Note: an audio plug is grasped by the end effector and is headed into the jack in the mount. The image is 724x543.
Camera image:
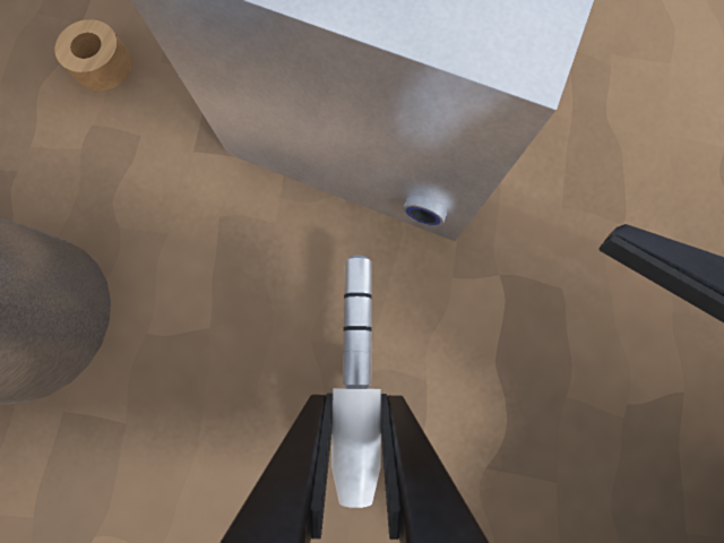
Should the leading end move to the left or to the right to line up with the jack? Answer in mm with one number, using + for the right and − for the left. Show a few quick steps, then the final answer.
Leading end at (358, 257), jack at (422, 216)
Gap along the axis ≈ 15.5 mm
Pushed straight in, it lands at (382, 201)
Its miss has a component of 43.4 px to the left
Scale that way ≈ 4.1 px/mm
Offset = 43.4 / 4.1 = 10.6 mm
=> 10.6
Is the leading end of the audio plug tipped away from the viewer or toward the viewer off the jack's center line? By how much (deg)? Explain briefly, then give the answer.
If it were straight, the audio plug would be seen about 77° from end-on
It's seen about 73° from end-on
Its tail end leans 77 - 73 = 4° toward the viewer, so its leading end points away from the viewer
=> 4° away
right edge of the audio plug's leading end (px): (367, 258)
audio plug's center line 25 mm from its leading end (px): (357, 365)
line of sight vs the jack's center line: 68°
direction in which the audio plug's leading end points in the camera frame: [0.01, -0.97, 0.26]
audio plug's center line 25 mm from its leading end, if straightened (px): (316, 357)
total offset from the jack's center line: 10.6 mm
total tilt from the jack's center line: 22°
